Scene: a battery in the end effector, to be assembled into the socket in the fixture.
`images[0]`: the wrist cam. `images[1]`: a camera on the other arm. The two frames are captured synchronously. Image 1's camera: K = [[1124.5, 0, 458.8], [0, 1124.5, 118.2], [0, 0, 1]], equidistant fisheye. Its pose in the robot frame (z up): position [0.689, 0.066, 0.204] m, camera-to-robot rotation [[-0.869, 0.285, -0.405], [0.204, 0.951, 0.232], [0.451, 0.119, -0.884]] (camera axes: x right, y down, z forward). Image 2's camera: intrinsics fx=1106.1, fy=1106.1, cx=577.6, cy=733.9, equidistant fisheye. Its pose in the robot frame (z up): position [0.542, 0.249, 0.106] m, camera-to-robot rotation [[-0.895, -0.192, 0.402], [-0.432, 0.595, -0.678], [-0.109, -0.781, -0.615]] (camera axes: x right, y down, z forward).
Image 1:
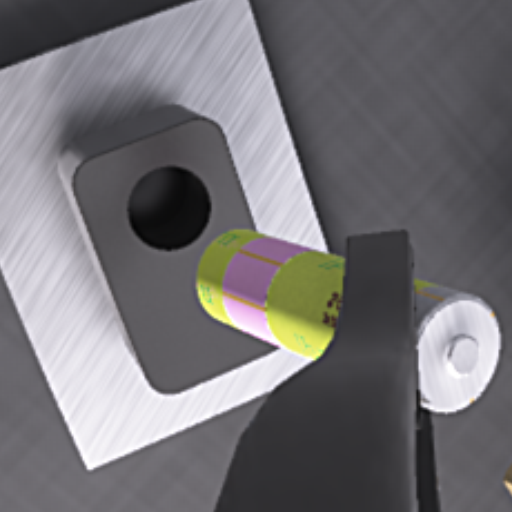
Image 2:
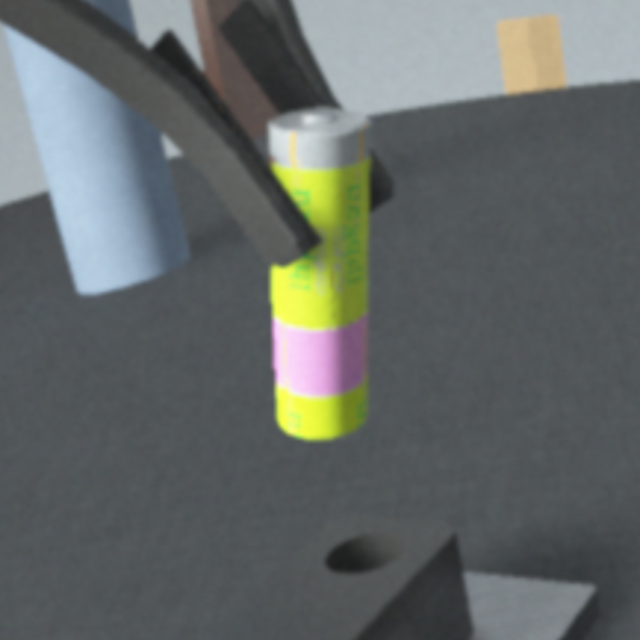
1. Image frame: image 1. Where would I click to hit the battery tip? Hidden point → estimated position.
(236,275)
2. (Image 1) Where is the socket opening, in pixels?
(169,208)
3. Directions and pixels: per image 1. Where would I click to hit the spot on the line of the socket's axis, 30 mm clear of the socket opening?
(212,248)
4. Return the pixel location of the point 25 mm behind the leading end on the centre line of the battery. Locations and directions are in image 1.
(332,310)
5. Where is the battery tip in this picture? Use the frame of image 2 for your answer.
(322,417)
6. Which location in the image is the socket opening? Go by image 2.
(365,552)
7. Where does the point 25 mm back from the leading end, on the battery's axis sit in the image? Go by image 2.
(319,277)
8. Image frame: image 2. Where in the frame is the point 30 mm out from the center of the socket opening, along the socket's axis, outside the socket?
(329,398)
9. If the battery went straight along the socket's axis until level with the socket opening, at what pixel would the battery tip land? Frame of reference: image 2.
(359,569)
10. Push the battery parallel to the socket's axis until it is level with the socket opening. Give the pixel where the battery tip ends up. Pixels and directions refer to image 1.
(192,233)
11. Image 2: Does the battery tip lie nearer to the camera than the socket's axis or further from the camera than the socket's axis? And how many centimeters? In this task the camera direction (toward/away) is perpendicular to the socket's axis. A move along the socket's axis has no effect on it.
0.59 cm nearer
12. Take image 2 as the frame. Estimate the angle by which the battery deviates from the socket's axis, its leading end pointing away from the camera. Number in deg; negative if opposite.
+12
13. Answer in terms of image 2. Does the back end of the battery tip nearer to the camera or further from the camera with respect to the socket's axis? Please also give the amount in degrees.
12° nearer
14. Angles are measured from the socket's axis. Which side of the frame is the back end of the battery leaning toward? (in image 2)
Right
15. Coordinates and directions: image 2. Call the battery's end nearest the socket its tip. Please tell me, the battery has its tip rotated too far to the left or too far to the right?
Too far to the left.
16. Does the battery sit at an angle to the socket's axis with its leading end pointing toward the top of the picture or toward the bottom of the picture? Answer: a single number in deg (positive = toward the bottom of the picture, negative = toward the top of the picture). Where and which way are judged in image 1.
+1
